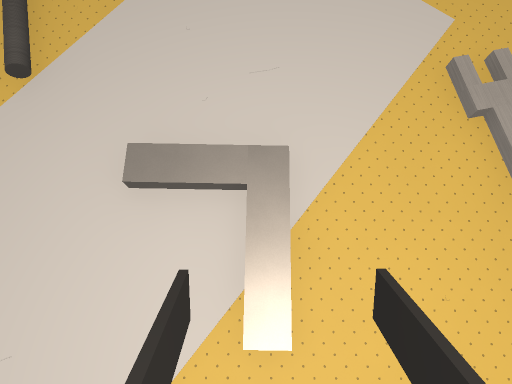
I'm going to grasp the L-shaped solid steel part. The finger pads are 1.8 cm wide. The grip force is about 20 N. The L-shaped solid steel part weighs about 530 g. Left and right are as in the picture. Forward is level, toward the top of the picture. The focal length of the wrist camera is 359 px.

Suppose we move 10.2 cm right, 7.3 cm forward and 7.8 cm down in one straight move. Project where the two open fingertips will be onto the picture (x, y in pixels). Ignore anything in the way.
(388, 172) and (488, 172)

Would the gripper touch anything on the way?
No

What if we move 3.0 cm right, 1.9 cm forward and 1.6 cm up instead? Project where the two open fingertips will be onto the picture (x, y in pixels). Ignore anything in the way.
(283, 227) and (482, 226)

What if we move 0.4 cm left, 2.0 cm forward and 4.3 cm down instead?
(200, 253) and (331, 252)

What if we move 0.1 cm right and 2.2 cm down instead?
(202, 295) and (358, 294)

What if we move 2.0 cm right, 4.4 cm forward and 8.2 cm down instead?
(251, 220) and (354, 220)
